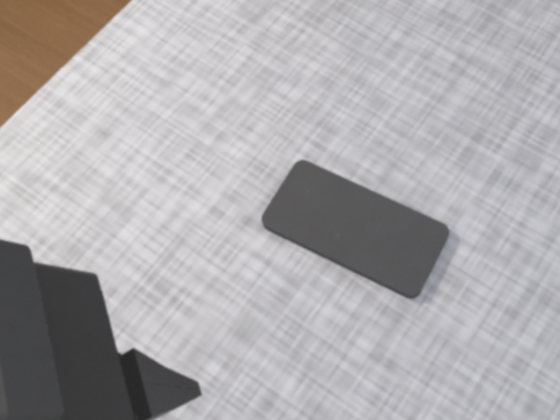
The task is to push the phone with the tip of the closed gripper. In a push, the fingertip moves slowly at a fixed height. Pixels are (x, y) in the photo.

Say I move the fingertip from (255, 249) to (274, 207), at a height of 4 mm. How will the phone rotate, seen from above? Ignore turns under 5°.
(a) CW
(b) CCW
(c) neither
a
